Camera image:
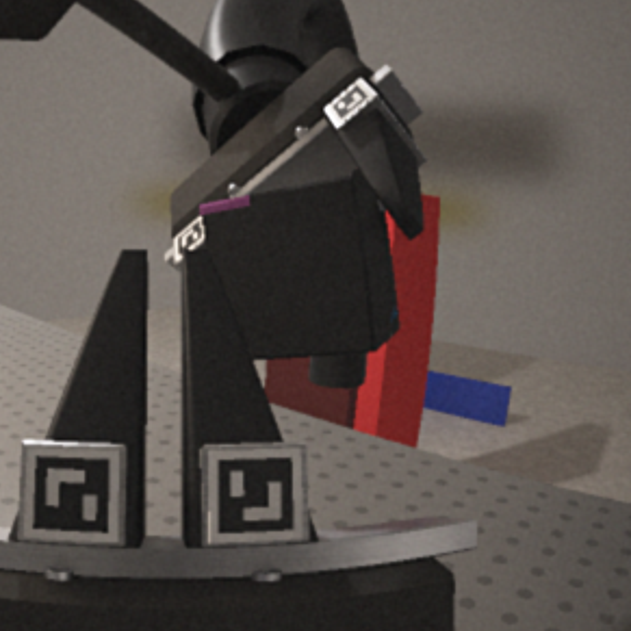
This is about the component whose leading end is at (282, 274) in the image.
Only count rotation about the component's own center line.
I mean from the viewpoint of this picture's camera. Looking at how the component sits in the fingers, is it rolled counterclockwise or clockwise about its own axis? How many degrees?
clockwise, 28°
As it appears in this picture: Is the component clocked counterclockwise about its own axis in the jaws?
no
